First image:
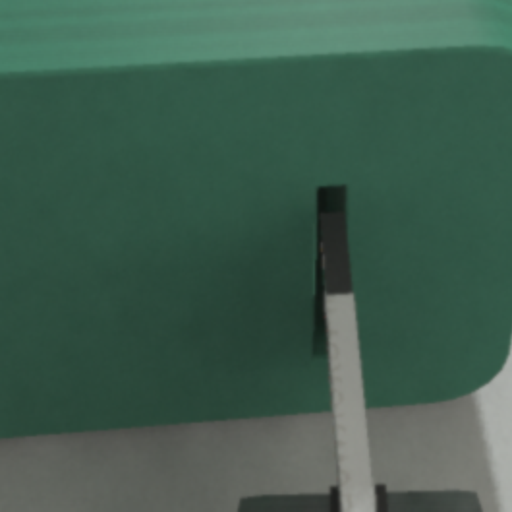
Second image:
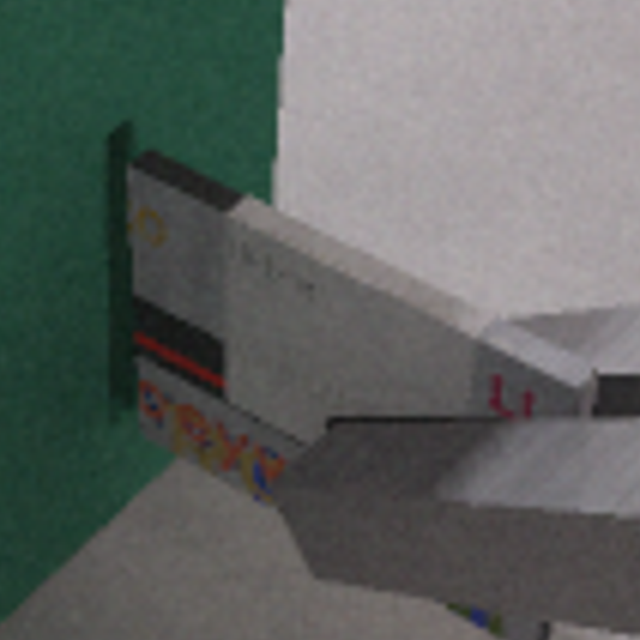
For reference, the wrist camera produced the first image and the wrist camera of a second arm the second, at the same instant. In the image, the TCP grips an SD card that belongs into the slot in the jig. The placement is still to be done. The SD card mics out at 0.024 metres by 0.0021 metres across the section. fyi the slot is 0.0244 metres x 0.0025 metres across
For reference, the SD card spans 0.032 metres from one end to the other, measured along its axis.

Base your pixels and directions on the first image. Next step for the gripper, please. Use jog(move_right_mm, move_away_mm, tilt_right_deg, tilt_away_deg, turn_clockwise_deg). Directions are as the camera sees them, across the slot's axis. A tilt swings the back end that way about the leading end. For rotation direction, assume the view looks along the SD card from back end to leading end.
jog(-0.4, -1.3, 2, 0, 3)
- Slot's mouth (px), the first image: (329, 277)
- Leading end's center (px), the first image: (336, 298)
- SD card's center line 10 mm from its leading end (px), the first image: (346, 408)
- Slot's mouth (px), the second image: (121, 281)
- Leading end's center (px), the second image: (142, 298)
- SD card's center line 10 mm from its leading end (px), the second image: (264, 363)
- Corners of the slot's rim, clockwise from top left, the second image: (107, 137), (132, 117), (132, 406), (110, 426)
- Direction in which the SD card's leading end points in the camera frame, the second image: [-0.75, -0.46, 0.48]
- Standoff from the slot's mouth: 1.3 mm
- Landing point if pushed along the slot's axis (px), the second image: (126, 290)
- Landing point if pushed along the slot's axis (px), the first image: (335, 285)
